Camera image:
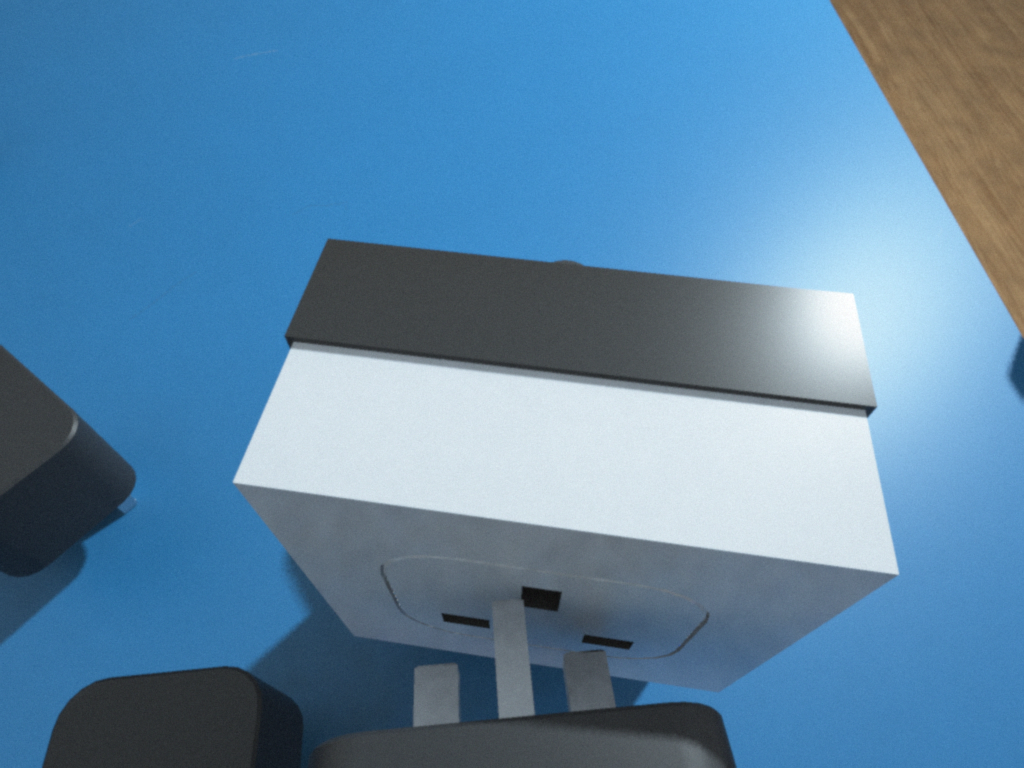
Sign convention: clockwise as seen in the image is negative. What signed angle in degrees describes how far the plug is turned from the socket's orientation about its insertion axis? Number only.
2

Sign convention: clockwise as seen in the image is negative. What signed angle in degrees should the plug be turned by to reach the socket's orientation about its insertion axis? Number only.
-2

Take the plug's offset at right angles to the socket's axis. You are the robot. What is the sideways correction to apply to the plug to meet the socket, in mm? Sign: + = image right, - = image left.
+3.7 mm

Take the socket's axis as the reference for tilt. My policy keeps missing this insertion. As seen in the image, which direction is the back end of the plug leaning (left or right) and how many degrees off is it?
Right, 13 degrees

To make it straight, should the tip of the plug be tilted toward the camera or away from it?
The tip should be tilted 10° toward the camera.

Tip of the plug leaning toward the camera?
No
